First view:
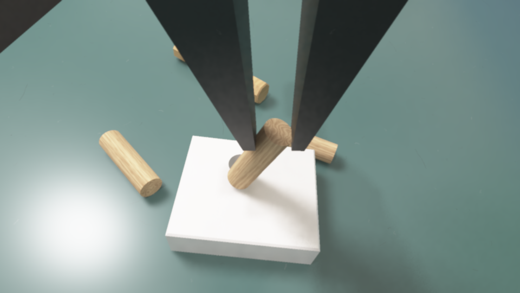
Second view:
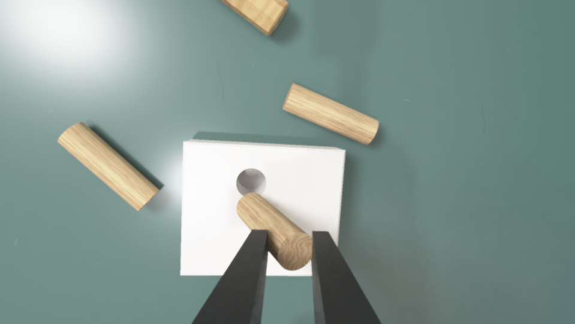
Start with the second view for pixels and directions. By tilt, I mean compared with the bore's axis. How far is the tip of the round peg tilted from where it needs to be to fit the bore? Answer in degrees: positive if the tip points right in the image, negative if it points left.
-18.8°
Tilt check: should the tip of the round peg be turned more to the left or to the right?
right
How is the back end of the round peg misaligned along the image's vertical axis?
Tilted down
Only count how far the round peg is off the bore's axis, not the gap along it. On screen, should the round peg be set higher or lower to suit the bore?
higher
